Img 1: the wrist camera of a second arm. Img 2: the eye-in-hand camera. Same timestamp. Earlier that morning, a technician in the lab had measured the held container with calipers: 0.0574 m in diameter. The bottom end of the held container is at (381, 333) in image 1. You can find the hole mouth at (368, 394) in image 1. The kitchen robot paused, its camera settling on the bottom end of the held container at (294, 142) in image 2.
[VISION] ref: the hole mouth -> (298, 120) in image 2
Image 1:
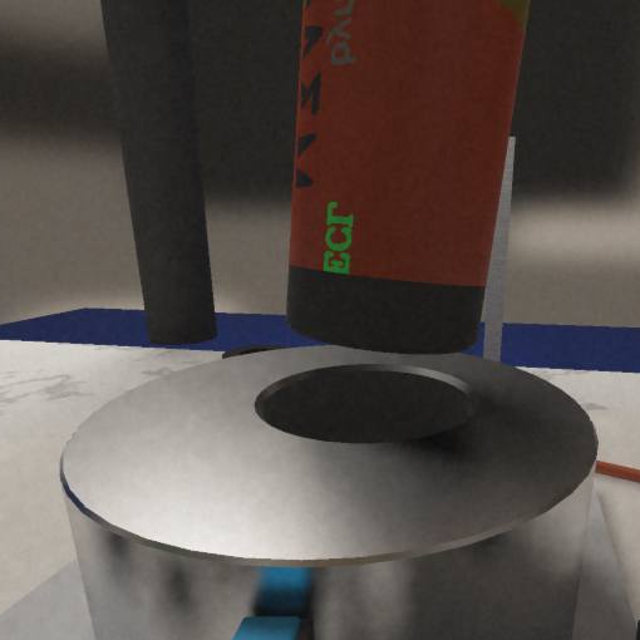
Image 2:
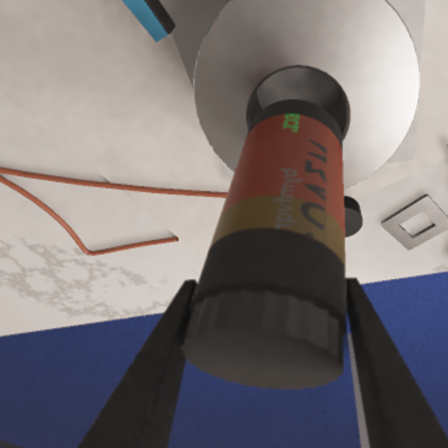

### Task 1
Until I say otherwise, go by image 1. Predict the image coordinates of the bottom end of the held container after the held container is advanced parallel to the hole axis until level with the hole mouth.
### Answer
(382, 389)
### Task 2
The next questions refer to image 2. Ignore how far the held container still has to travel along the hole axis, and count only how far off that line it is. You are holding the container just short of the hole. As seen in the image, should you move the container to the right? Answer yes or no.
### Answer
Yes
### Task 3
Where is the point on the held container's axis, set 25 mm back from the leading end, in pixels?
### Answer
(291, 167)
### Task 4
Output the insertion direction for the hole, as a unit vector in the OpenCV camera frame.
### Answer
[0.02, -0.67, 0.74]
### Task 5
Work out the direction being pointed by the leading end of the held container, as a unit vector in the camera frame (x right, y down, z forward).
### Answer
[0.10, -0.73, 0.67]
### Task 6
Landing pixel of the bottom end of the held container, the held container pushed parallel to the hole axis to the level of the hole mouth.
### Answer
(295, 129)
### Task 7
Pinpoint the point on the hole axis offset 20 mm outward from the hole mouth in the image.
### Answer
(298, 135)
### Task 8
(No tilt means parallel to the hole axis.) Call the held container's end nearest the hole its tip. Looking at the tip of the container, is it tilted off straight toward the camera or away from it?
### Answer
Toward
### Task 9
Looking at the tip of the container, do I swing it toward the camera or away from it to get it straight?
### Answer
Away
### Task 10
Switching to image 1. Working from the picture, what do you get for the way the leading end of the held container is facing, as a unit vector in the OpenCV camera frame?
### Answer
[-0.11, 0.97, 0.23]
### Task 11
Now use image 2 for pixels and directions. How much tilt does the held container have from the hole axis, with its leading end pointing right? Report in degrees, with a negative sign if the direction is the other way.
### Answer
4
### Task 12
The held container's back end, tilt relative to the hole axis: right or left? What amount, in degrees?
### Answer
Left, 4°
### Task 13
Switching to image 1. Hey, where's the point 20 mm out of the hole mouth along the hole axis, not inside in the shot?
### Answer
(367, 330)
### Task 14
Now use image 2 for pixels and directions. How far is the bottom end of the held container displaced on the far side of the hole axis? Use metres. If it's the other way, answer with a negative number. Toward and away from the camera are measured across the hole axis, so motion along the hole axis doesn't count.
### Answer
0.006
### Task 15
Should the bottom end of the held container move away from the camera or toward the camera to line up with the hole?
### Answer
Toward
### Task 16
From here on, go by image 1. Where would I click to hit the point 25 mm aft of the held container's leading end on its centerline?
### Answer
(390, 249)
